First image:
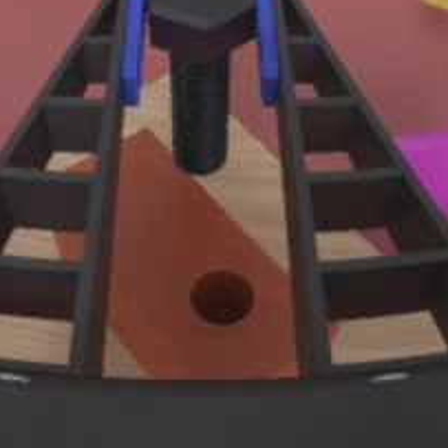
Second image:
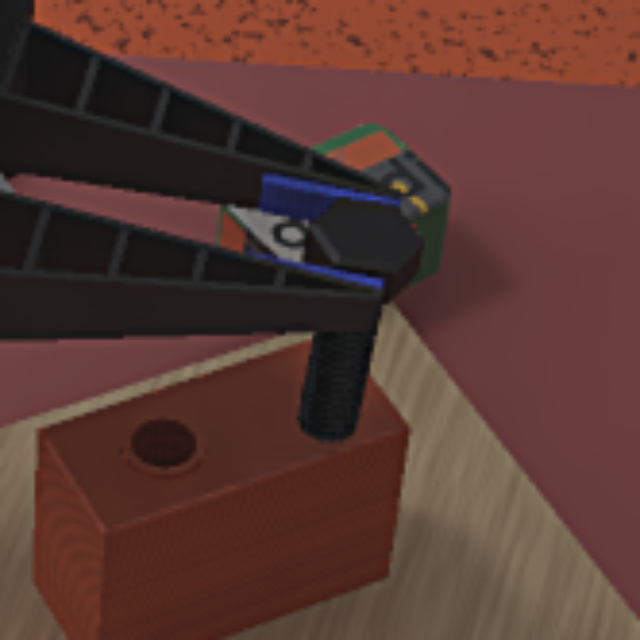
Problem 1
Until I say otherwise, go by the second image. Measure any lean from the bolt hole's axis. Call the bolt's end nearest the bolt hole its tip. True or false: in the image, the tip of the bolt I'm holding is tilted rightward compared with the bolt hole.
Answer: False
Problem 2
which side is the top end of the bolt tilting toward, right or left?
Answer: right
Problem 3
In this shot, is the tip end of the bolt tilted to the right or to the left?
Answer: It's tilted to the left.
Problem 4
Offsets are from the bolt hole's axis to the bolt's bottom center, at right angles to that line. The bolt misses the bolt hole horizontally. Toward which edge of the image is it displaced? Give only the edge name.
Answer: right
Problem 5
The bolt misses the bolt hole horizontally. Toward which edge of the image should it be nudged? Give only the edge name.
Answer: left
